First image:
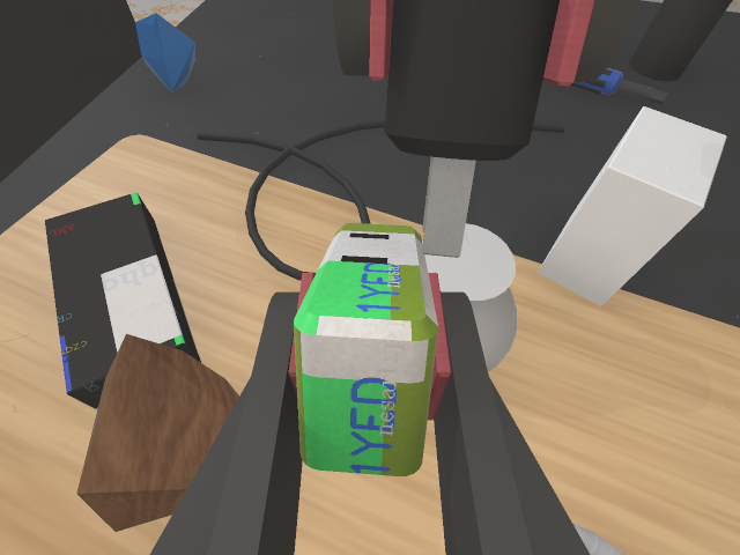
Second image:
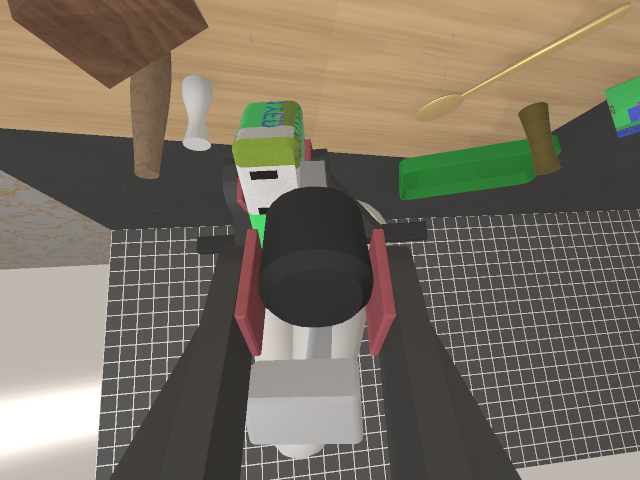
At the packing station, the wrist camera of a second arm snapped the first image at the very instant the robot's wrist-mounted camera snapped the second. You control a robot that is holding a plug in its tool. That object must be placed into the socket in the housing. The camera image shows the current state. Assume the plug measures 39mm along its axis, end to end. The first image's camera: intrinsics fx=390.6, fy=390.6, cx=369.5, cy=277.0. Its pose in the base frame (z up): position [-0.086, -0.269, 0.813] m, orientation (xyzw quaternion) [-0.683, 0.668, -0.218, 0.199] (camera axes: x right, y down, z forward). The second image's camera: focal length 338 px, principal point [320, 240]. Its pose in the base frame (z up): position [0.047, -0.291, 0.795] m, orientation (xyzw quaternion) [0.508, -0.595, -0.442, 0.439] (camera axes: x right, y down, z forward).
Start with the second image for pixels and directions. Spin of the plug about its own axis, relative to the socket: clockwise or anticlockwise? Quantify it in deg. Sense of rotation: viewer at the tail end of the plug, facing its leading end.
Clockwise, 4°
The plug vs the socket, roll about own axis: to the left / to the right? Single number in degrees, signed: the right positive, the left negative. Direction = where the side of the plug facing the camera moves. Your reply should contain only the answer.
4
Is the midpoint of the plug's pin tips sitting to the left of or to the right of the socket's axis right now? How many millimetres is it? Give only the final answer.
Right, 12.2 mm
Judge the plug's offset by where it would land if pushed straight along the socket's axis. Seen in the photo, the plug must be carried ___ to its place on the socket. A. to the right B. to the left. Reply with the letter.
B
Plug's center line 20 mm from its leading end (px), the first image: [455, 127]
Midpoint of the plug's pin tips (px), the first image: [439, 243]
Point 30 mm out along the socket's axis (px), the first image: [373, 53]
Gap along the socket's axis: 0.2 mm
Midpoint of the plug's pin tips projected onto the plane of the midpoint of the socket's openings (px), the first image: [439, 244]
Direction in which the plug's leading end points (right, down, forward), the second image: [-0.04, -0.71, 0.70]
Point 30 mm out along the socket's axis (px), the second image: [254, 275]
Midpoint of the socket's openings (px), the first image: [367, 246]
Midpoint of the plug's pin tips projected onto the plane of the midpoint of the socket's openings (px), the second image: [312, 181]
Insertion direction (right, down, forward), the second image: [-0.01, -0.71, 0.71]
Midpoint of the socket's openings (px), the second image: [267, 193]
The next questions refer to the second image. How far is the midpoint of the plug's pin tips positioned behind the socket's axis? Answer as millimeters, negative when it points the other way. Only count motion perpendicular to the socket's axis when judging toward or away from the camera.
-5.7
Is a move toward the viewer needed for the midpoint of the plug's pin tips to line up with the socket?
No
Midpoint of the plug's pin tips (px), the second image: [312, 182]
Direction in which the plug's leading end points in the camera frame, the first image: [-0.06, 0.91, 0.41]
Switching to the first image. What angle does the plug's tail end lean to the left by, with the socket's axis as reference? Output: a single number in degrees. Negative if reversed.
-2
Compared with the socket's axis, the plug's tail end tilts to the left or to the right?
Right
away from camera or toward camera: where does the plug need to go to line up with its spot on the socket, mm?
toward camera, 3.8 mm
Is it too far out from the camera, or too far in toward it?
Too far out from the camera, 3.8 mm.
